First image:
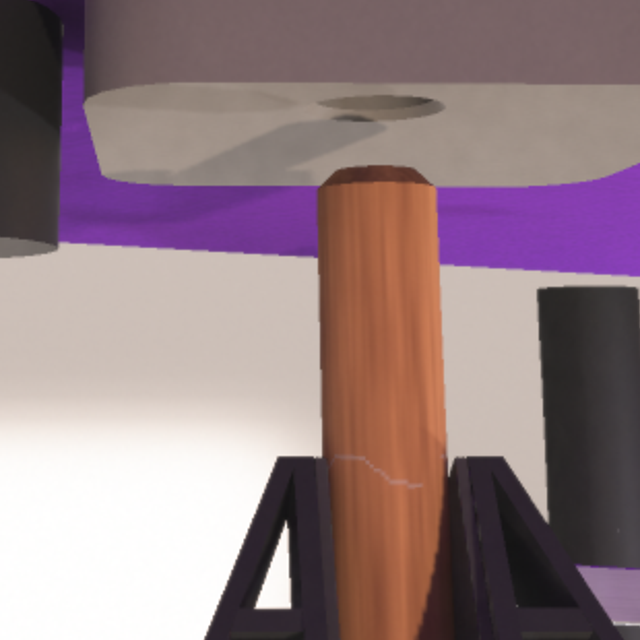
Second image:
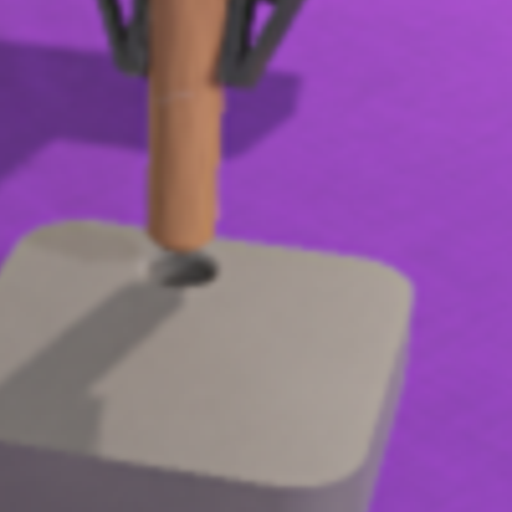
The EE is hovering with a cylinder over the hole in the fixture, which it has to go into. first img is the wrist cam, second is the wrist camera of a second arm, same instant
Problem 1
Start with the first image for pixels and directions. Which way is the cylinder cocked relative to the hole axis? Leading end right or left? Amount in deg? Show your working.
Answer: Leading end at (375,171)
30 mm back along its center line: (386,507)
If it were straight, that would be at (386,507)
The difference has a component of 0.0 px left
At about 11.38 px/mm, that's 0.0 / 11.38 = 0.0 mm
Its rear end leans asin(0.0 / 30) = 0° that way
=> 0°

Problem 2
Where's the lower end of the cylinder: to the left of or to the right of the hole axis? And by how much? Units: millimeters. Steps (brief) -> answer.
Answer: Leading end at (375,171), hole at (374,109)
Gap along the axis ≈ 5.6 mm
Pushed straight in, it lands at (373,112)
Its miss has a component of 0.9 px left
Scale that way ≈ 10.7 px/mm
Offset = 0.9 / 10.7 = 0.1 mm
=> 0.1 mm left
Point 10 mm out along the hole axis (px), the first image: (377,216)
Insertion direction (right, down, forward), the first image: [0.00, -0.97, 0.23]
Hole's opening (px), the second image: (180,268)
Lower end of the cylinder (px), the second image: (180,241)
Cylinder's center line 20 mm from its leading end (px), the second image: (184,125)
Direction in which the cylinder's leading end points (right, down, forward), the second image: [-0.03, 0.86, 0.52]
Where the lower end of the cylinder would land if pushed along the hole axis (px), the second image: (178,272)

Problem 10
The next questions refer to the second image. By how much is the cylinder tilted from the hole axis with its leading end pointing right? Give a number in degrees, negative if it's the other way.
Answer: 0
